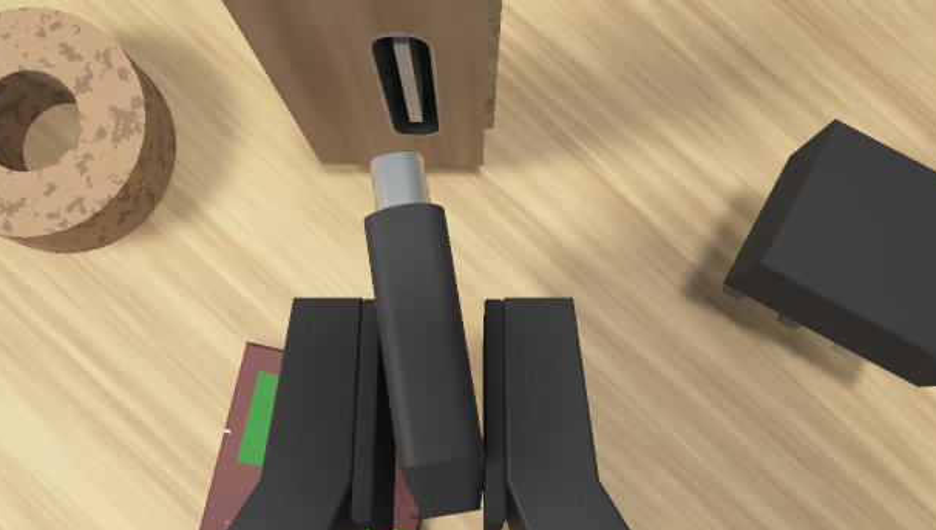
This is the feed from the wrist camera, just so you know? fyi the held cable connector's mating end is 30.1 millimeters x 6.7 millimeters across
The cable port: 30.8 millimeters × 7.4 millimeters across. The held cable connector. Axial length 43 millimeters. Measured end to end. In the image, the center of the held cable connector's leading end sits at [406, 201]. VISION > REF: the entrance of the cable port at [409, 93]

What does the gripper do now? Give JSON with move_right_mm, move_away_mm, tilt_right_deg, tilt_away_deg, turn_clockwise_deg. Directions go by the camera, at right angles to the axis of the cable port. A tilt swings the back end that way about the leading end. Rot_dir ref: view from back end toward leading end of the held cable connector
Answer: {"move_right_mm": 0.3, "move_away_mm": 2.8, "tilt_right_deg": -9, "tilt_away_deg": 7, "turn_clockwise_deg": 0}
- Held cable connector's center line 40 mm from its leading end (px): [451, 486]
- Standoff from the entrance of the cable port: 17.0 mm
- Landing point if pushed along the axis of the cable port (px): [407, 84]
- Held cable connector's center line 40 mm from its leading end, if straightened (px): [405, 488]
